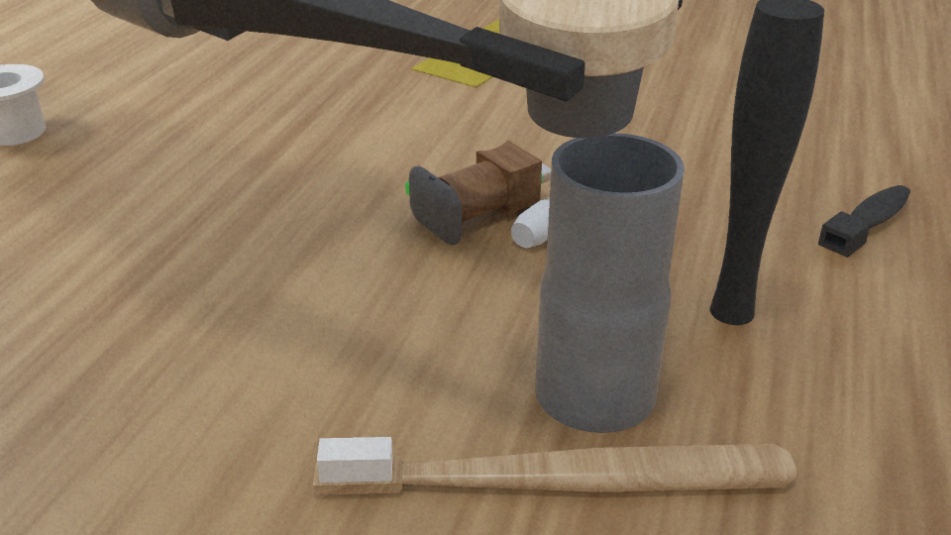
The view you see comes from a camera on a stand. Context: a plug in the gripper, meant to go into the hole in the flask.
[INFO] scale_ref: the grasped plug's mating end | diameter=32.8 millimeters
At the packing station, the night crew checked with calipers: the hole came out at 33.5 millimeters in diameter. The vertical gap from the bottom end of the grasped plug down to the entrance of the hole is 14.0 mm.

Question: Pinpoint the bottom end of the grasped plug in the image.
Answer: (580, 109)
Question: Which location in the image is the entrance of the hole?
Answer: (617, 162)
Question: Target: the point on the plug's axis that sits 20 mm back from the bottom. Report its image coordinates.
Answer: (585, 44)
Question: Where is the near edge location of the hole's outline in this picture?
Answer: (616, 192)
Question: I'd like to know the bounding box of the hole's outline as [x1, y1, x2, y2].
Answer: [558, 135, 676, 192]
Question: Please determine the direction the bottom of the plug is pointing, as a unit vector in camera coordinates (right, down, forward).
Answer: [0.01, 0.76, 0.65]
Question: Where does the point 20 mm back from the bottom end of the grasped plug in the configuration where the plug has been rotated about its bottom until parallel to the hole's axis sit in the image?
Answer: (585, 41)
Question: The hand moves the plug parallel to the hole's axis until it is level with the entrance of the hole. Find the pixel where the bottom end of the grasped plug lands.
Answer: (577, 153)
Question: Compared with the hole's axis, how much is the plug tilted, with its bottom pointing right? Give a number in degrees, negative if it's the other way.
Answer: 0
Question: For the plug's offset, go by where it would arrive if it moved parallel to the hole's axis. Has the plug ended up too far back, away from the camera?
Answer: Yes
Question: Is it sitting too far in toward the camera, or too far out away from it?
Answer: Too far out away from it
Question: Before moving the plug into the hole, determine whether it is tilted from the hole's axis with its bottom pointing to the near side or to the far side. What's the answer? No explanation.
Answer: far side
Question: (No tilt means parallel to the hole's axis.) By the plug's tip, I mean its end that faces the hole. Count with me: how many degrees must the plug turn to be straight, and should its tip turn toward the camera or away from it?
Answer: 6 degrees, toward the camera.
